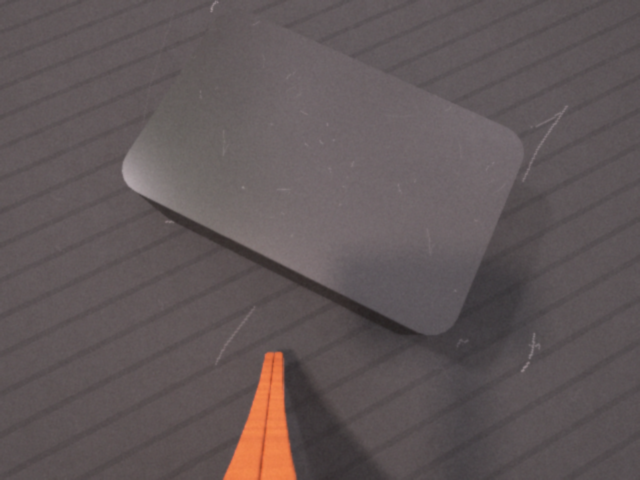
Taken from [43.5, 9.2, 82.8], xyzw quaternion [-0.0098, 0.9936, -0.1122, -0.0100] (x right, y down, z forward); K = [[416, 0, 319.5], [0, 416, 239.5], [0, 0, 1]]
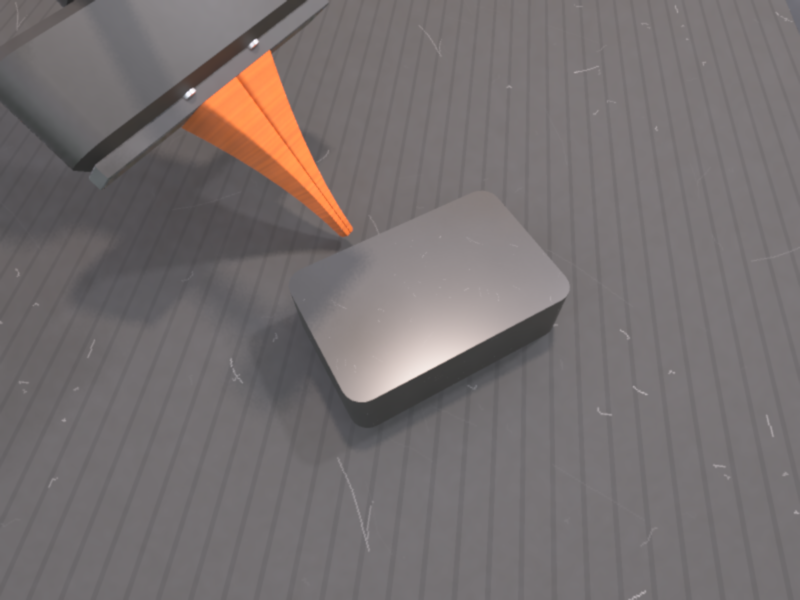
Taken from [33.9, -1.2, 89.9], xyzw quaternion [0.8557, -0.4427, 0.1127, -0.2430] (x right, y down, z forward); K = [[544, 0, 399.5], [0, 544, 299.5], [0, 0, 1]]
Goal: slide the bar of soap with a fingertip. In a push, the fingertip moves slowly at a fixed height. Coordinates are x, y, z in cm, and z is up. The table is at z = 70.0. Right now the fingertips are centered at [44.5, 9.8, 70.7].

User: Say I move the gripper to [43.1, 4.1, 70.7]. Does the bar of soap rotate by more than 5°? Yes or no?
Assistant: No

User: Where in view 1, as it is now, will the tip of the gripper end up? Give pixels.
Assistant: [327, 168]

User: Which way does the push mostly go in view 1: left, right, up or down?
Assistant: up
